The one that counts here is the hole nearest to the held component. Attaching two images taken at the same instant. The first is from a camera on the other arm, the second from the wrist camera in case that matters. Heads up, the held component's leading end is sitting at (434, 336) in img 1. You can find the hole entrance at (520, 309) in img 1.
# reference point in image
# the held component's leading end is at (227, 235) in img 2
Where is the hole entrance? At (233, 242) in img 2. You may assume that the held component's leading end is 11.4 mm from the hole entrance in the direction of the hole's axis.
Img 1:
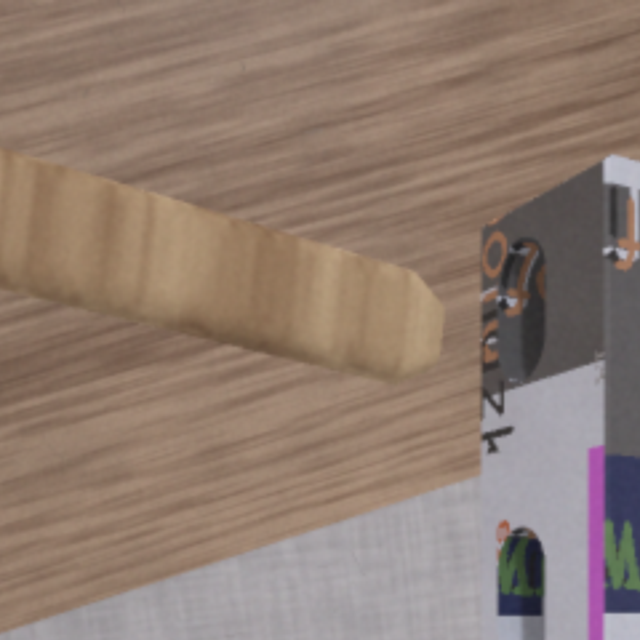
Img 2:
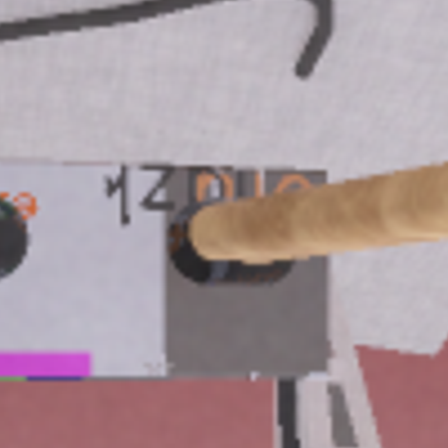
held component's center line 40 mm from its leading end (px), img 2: (391, 210)
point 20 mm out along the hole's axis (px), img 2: (288, 232)
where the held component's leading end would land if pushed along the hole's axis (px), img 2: (198, 241)
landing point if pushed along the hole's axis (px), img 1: (520, 349)

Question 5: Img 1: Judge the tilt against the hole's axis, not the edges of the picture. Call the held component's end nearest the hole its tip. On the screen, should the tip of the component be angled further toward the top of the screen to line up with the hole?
Yes

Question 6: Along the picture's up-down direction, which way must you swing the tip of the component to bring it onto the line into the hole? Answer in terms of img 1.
Upward

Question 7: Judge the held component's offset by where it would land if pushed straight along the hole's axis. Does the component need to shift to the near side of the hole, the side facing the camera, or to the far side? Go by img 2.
far

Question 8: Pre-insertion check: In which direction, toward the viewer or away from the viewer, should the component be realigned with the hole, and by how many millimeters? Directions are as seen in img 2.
Away from the viewer, 4.4 mm
